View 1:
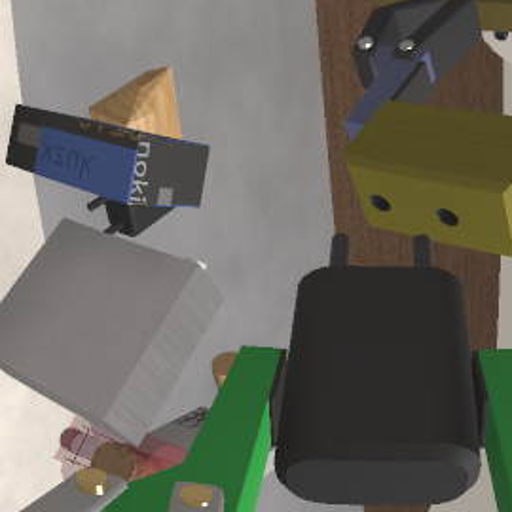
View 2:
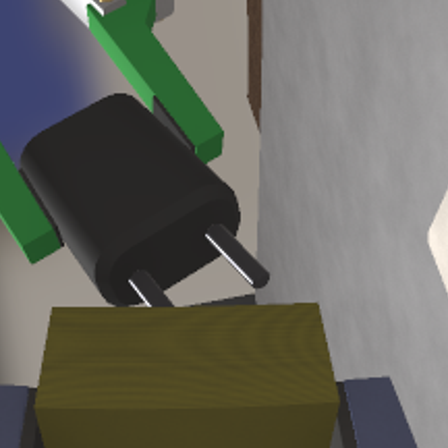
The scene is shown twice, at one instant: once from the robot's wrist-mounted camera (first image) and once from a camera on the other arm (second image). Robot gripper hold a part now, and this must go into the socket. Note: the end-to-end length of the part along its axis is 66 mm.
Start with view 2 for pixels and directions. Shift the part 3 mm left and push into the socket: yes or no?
No. Tilt the part's tail end 30 degrees right and 6 degrees away from the camera, pivoting on its leading end. Turn it 14 degrees counterclockwise, as seen from its tail end. Then make that move, and push it straight in.
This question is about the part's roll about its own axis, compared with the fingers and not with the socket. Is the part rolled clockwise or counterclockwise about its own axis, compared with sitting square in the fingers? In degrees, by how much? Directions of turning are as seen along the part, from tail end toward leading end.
0 degrees
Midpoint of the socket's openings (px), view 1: (412, 210)
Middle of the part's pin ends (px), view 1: (381, 239)
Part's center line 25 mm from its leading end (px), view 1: (380, 317)
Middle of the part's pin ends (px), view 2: (223, 307)
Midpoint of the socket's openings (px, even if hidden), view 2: (212, 352)
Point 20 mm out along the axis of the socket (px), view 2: (208, 280)
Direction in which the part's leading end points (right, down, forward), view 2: [0.52, 0.48, -0.71]
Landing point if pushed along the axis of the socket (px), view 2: (226, 349)
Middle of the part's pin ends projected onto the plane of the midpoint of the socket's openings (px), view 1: (403, 207)
